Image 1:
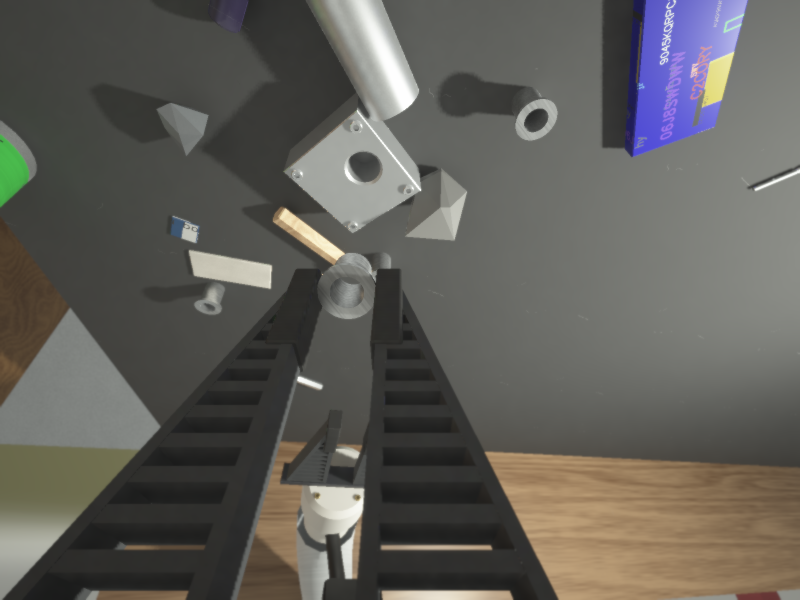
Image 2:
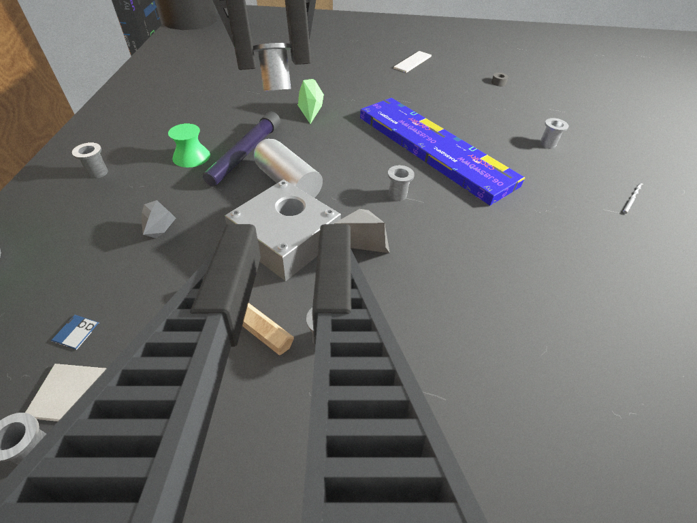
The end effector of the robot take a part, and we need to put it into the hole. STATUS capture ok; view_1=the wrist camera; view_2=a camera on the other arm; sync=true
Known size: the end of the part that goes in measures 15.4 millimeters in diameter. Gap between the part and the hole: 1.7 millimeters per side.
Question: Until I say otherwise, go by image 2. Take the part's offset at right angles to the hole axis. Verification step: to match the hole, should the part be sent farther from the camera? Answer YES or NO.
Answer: NO
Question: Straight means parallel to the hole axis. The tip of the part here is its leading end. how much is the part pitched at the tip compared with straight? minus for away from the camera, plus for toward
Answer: +27°
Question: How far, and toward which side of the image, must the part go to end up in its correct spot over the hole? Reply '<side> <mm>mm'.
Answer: right 1.4mm
